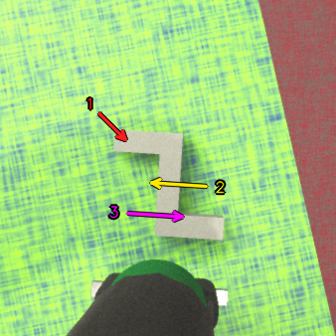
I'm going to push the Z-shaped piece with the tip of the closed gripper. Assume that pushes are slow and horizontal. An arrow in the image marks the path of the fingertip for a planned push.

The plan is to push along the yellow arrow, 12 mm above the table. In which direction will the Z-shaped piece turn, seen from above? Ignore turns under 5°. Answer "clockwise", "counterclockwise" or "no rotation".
no rotation
